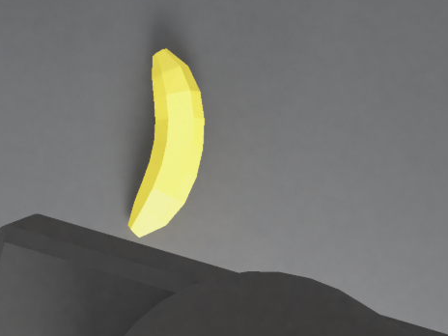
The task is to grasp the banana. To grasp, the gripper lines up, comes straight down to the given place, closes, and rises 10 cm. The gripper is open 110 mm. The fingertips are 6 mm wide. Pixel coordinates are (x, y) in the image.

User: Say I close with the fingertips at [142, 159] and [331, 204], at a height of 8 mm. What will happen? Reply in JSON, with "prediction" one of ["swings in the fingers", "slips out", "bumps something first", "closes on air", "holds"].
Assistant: {"prediction": "holds"}
